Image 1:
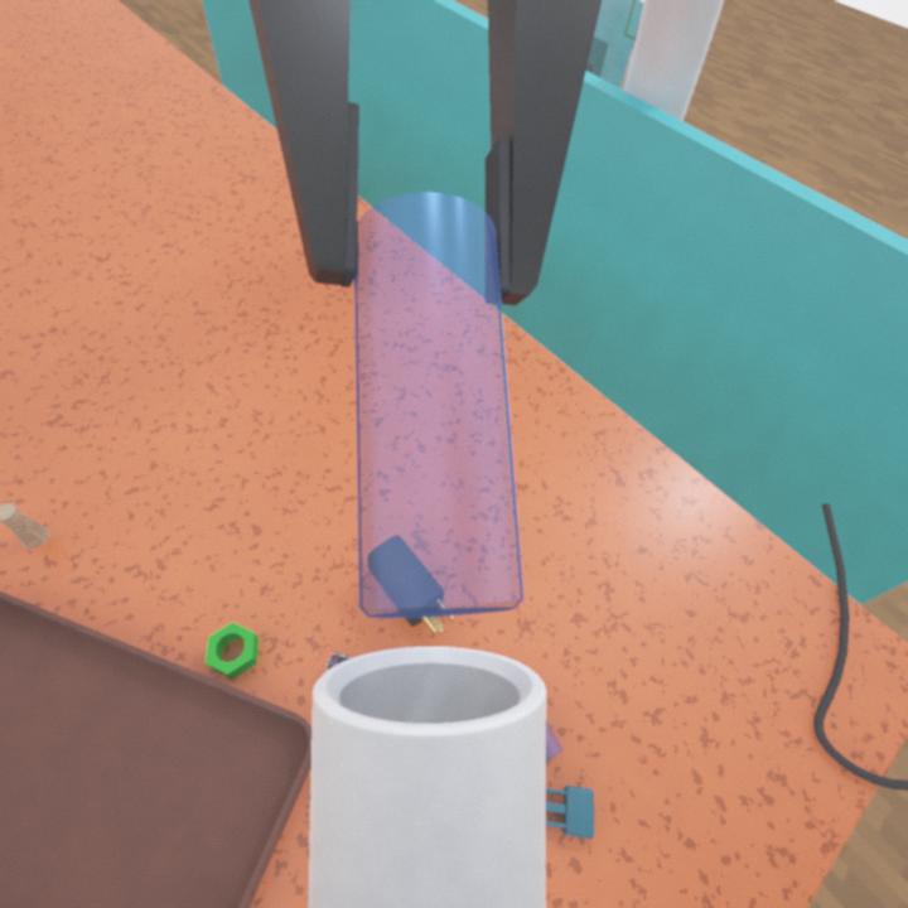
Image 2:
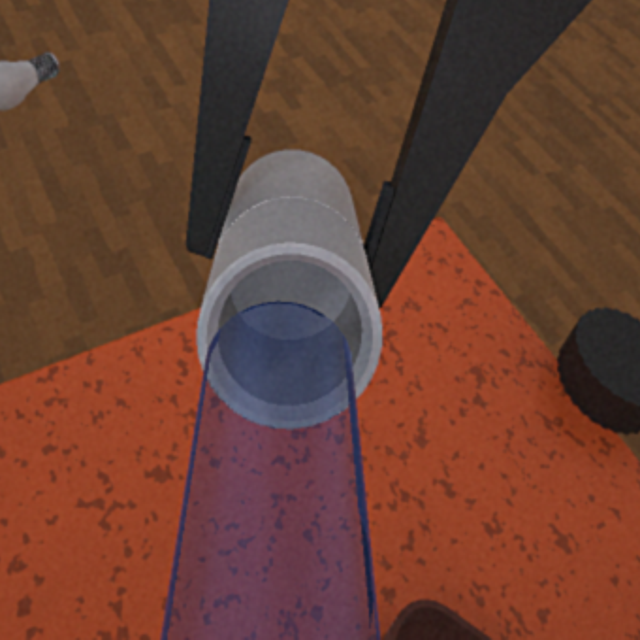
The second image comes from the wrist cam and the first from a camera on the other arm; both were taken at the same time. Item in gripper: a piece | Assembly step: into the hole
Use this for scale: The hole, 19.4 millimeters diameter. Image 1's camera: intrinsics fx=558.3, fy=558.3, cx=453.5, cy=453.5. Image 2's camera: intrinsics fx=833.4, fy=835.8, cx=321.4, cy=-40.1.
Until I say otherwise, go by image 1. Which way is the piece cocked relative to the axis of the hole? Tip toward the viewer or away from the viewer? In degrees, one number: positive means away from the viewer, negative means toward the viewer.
-10
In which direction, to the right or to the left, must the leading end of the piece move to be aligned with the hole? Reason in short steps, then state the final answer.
Tip at [442, 612], hole at [430, 679]
Gap along the axis ≈ 7.2 mm
Pushed straight in, it lands at [441, 678]
Its miss has a component of 11.4 px to the right
Scale that way ≈ 9.19 px/mm
Offset = 11.4 / 9.19 = 1.2 mm
Answer: left
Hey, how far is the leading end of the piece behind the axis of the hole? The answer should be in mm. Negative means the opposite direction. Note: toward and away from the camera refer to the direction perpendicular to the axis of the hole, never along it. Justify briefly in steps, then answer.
Image 1: tip at [442, 612], hole at [430, 679]
Image 2: tip at [279, 363], hole at [289, 337]
Let g be the gap along the axis, d the offset away from image 1's camera, and s the offset to the right in image 1
s ≈ 1.2 mm
In image 1 it looks 6.9 mm out along the axis: 0.94 g + 0.33 d = 6.9
In image 2 it looks 2.9 mm out along the axis: 0.41 g + 0.87 d - 0.28 s = 2.9
Solving: g = 7.2 mm, d = 0.3 mm
Answer: 0.3
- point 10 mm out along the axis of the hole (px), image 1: [431, 586]
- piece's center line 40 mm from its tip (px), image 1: [426, 282]
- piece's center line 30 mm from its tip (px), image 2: [272, 587]
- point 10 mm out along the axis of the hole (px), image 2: [289, 374]
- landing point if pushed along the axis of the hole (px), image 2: [280, 337]
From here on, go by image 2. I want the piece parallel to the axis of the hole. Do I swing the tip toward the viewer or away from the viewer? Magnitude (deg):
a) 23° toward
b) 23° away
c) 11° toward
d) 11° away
d
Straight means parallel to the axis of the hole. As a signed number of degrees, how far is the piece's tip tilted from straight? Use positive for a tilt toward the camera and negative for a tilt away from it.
+11°
